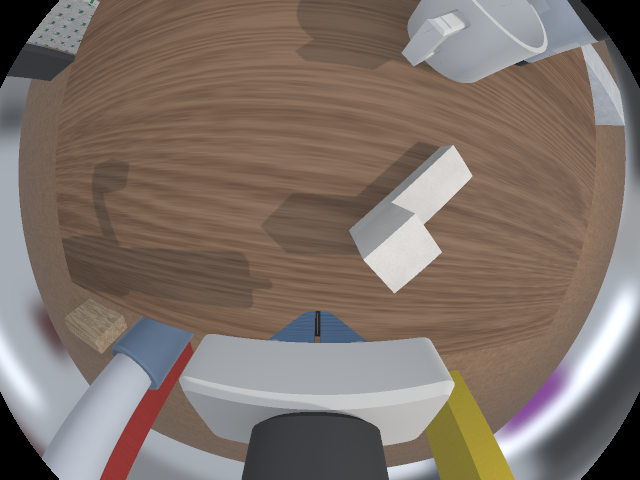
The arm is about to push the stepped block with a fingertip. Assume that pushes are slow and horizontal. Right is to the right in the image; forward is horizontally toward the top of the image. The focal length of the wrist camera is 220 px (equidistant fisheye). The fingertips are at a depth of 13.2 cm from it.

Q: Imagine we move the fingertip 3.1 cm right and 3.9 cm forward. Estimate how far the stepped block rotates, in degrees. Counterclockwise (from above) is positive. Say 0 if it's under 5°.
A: 0

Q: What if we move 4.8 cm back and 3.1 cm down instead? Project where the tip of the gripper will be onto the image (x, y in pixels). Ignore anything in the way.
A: (318, 337)

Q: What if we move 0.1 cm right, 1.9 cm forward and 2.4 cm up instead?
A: (318, 311)

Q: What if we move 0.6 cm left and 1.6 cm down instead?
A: (310, 300)

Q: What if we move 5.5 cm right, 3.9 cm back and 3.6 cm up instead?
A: (404, 390)
